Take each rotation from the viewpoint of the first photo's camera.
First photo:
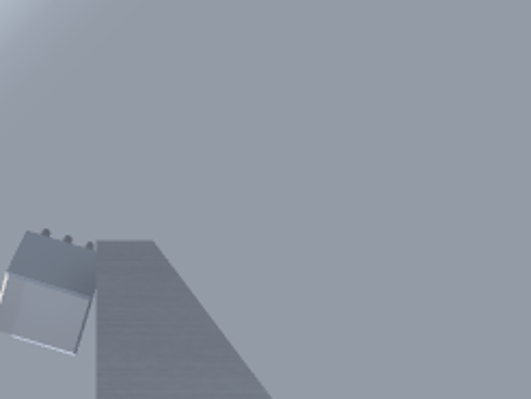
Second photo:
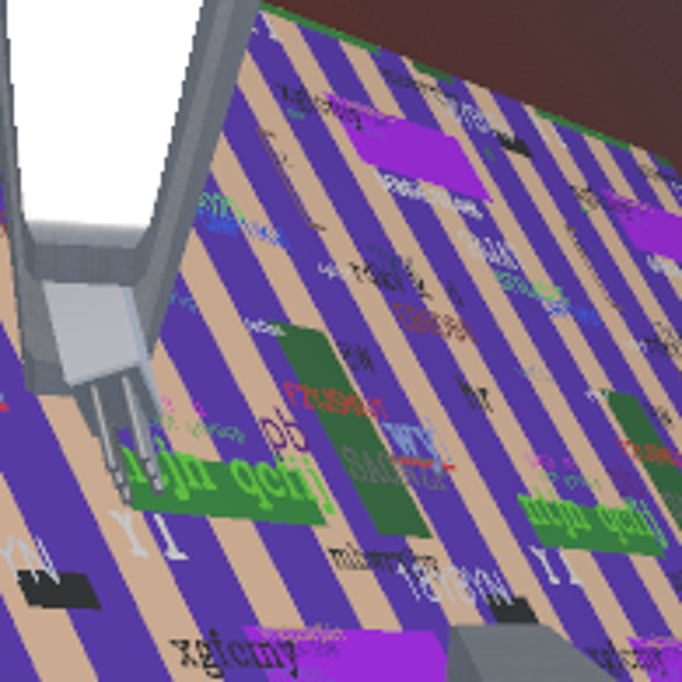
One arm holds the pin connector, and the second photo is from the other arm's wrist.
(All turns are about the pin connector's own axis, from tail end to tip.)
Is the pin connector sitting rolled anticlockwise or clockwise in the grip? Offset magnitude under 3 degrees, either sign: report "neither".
Clockwise
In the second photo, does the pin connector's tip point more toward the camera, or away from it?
Toward
